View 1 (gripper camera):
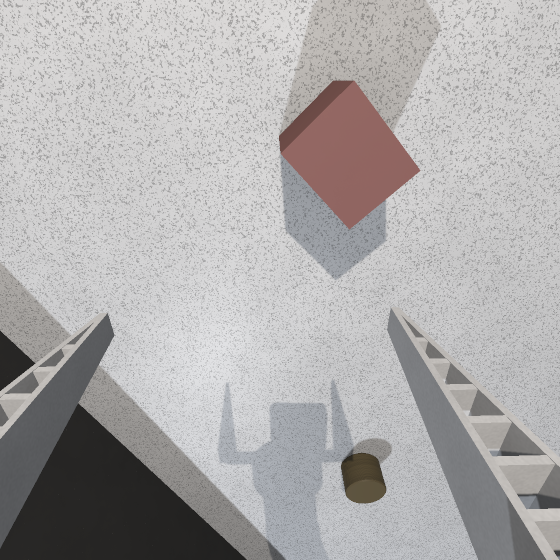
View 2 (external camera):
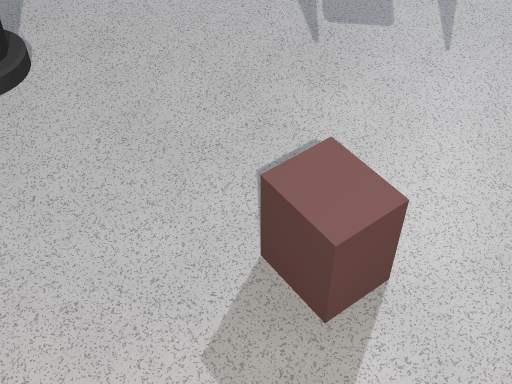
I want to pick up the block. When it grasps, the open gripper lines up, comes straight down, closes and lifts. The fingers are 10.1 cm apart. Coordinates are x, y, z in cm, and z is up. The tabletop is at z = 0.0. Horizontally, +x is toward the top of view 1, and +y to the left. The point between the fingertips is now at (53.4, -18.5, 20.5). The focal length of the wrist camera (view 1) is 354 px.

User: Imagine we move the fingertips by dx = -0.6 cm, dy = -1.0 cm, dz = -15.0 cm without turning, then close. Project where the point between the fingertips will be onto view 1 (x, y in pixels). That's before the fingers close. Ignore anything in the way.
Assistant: (275, 208)

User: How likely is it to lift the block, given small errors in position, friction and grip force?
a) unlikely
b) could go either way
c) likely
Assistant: a

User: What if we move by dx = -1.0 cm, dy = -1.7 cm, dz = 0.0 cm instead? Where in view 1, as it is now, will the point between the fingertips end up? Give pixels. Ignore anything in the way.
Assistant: (296, 341)

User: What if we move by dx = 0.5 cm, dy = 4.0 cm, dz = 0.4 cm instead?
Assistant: (132, 316)

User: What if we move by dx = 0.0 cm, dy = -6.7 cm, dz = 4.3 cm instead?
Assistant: (497, 416)

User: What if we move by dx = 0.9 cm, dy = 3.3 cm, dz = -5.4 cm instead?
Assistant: (188, 240)

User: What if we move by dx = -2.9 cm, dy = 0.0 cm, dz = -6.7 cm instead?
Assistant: (259, 292)

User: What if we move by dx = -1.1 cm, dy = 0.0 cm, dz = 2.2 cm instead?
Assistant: (248, 390)

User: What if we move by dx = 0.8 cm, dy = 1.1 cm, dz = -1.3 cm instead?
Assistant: (221, 285)

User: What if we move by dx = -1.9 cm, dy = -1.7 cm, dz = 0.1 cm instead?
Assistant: (297, 361)
